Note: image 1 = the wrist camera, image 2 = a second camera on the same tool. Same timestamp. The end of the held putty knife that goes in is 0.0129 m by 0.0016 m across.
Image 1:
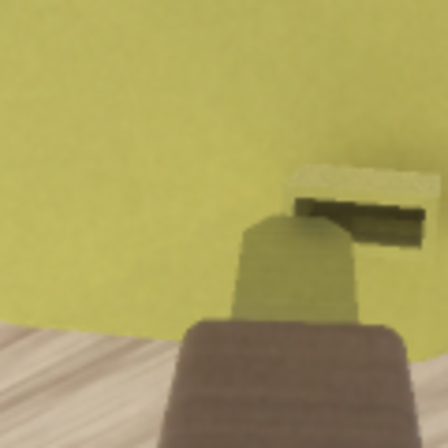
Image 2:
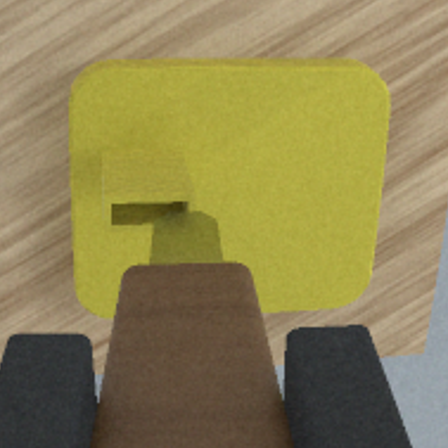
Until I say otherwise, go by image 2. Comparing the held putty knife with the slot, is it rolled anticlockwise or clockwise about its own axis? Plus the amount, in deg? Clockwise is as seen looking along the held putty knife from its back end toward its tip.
anticlockwise, 1.9 degrees
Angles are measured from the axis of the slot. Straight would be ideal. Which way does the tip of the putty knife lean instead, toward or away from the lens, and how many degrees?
Away from the lens, 10.4°
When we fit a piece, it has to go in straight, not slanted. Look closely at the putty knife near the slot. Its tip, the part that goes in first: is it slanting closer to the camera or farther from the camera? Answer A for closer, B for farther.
B
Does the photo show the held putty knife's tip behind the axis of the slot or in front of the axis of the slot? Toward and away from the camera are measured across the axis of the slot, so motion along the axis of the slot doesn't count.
behind
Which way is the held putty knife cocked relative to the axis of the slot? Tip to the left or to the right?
right
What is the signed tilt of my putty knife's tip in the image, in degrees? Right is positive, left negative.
4.0°
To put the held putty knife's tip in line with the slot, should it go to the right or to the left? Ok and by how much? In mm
left, 7.3 mm
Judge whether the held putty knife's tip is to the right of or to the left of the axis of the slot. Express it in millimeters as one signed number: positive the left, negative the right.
-7.3
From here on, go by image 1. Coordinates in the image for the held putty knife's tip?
(298, 219)
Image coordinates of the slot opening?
(358, 223)
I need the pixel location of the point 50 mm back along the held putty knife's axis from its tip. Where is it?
(292, 380)
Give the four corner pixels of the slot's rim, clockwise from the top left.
(294, 197), (425, 208), (421, 249), (291, 237)
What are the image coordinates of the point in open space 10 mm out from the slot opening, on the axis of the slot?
(352, 234)
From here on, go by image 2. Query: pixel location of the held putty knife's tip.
(185, 213)
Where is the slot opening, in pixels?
(149, 213)
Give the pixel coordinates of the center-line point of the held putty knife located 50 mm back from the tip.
(187, 296)
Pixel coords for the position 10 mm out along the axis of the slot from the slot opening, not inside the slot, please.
(153, 233)
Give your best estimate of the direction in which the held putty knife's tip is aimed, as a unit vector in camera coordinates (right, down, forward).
[-0.01, -0.19, 0.98]
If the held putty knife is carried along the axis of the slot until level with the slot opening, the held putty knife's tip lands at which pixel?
(184, 212)
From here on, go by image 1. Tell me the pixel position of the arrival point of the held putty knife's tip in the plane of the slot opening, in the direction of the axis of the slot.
(298, 218)
